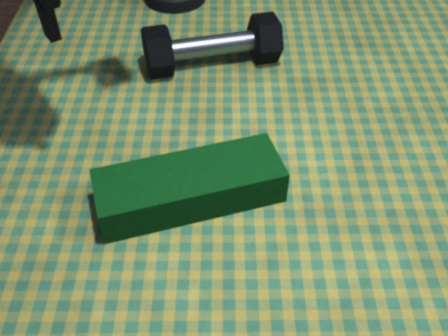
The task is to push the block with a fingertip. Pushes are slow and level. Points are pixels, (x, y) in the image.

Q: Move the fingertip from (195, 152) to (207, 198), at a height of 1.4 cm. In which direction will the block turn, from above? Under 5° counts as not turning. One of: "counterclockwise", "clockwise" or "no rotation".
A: clockwise
